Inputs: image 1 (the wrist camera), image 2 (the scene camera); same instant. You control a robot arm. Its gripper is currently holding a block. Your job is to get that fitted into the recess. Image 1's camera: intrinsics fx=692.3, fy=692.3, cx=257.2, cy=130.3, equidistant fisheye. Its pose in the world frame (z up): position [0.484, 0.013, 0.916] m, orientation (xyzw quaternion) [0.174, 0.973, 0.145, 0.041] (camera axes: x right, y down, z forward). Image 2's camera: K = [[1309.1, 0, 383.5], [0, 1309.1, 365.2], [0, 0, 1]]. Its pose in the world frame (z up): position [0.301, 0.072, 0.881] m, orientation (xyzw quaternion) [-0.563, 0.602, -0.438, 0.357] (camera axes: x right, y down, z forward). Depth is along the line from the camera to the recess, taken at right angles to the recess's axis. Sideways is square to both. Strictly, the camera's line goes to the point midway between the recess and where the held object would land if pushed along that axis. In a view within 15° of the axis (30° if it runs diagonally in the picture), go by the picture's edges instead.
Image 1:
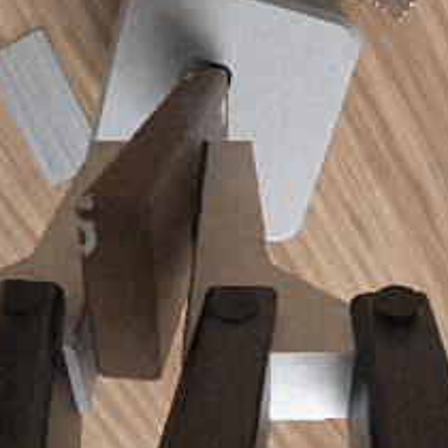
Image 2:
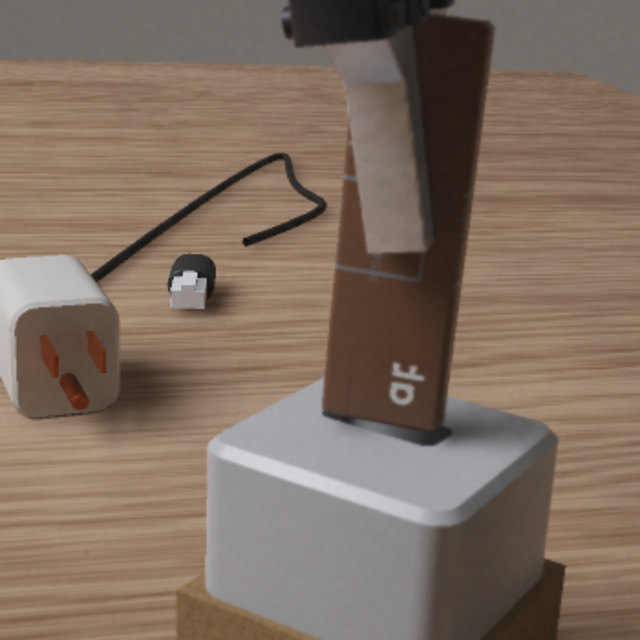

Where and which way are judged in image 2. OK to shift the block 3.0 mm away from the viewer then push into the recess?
Not yet. Tilt the block's tail end 2.3 degrees to the left, pivoting on its leading end. Twist it 16.2 degrees clockwise, as seen from its tail end. Then make that move, and guide it straight in.
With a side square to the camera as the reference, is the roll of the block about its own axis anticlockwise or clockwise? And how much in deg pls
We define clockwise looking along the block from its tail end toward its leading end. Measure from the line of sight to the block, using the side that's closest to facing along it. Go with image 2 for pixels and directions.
11.7 degrees clockwise
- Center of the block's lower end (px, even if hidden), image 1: [209, 121]
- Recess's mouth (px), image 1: [194, 117]
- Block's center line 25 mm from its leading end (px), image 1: [188, 162]
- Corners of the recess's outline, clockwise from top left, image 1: [185, 53], [235, 68], [203, 178], [156, 165]
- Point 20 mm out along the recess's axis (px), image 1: [180, 151]
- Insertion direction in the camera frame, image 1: [0.03, -0.30, 0.95]
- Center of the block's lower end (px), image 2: [382, 417]
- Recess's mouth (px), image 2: [386, 422]
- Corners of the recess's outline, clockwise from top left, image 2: [316, 414], [345, 397], [457, 430], [431, 448]
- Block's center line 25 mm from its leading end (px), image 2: [398, 280]
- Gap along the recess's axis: 2.2 mm
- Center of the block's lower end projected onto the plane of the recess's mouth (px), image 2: [381, 428]
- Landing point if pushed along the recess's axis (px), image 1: [210, 118]
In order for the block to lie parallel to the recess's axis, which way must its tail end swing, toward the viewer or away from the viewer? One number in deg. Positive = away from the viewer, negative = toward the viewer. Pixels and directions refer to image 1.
1.0
